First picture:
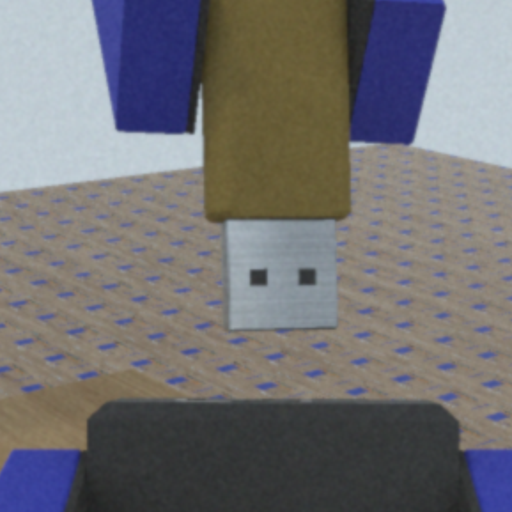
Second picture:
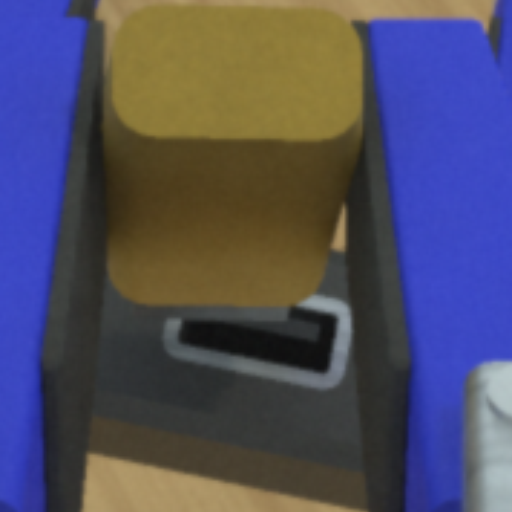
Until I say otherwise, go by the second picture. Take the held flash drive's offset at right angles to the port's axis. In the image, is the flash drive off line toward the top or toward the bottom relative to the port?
Toward the top

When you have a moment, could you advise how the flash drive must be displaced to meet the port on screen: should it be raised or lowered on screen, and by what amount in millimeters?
Lowered, 1 mm

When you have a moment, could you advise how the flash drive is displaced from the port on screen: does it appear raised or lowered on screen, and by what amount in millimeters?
Raised, 1 mm

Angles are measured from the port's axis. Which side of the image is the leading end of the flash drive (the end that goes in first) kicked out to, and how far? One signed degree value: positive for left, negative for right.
2°

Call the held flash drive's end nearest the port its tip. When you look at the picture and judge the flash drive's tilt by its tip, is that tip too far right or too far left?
The tip is too far left.

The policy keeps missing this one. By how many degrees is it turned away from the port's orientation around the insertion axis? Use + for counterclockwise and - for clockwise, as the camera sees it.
11°

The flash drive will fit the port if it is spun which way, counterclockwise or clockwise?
clockwise

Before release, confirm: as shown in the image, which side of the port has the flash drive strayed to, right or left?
Left

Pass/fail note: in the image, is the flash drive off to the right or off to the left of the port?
Off to the left
